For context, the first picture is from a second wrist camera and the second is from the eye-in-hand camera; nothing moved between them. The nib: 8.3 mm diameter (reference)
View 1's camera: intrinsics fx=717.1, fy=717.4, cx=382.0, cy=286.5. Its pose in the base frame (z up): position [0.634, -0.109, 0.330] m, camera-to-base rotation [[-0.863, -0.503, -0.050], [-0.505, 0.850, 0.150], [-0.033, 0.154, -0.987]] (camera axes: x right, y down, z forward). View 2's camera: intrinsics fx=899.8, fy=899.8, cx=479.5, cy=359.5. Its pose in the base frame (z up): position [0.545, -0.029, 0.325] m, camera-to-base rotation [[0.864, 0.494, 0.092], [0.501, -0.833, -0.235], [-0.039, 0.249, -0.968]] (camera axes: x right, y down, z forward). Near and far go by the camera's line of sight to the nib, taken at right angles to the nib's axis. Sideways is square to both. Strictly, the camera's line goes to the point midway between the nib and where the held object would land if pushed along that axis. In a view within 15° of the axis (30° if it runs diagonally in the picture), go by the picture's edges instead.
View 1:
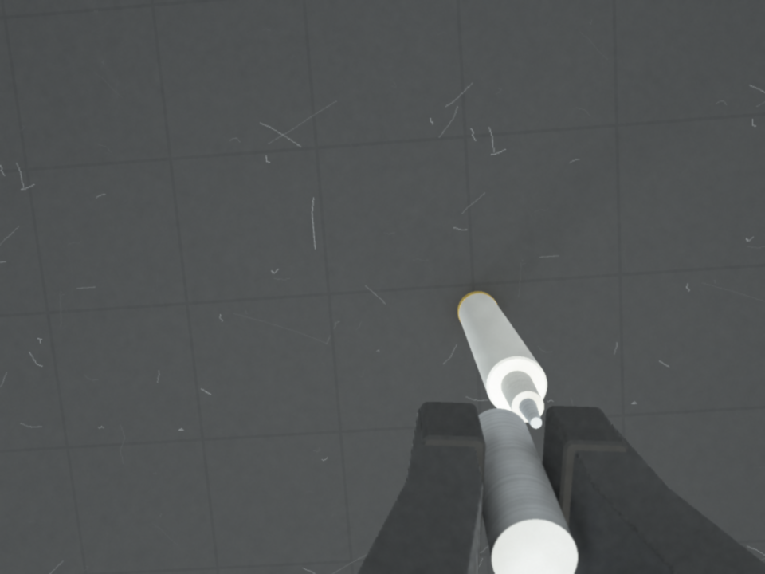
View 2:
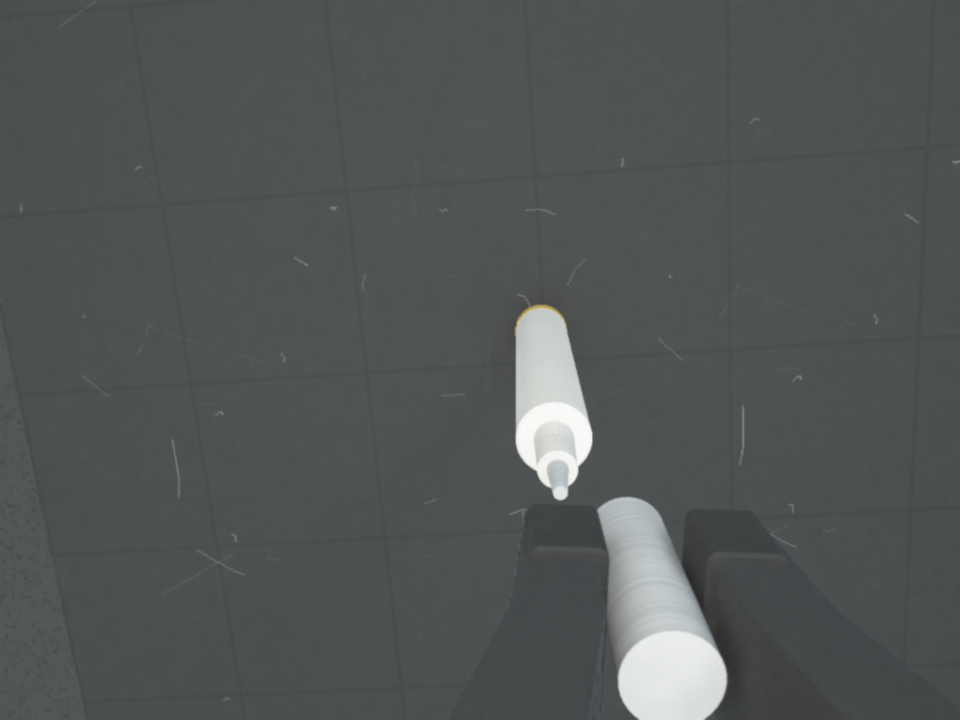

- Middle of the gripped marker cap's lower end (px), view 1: (498, 436)
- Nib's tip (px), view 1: (536, 422)
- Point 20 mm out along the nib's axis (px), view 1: (555, 458)
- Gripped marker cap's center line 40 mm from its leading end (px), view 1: (531, 547)
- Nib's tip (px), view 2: (560, 493)
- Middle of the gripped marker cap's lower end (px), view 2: (625, 532)
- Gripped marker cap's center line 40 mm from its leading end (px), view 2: (667, 666)
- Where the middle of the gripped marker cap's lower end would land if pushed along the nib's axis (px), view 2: (617, 501)
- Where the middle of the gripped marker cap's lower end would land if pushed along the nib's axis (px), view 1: (490, 415)
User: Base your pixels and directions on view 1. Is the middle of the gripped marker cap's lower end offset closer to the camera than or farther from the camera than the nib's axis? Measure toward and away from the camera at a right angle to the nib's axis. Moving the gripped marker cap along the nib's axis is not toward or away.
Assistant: Closer
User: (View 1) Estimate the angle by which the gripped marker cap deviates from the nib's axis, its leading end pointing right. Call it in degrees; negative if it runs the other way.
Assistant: 1
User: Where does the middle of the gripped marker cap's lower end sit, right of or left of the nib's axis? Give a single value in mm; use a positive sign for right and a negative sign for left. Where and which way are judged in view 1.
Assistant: -8
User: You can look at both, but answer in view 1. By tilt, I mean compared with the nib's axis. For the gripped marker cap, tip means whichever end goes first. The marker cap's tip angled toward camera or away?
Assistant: toward
